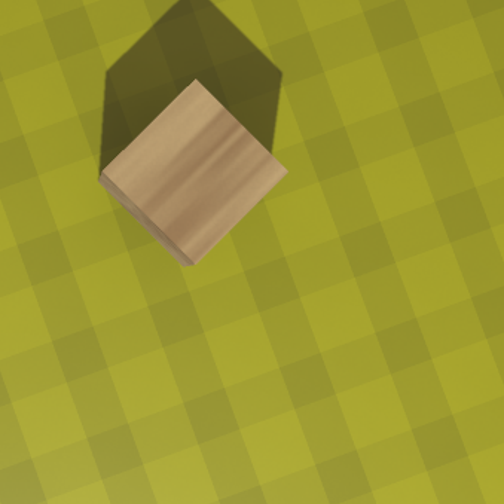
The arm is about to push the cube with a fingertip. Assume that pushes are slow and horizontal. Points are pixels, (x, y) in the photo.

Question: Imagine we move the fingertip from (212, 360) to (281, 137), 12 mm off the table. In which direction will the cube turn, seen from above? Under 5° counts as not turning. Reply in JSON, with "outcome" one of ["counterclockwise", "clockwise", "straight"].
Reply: {"outcome": "counterclockwise"}

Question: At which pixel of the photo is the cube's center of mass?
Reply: (189, 177)

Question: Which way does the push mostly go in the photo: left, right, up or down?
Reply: up
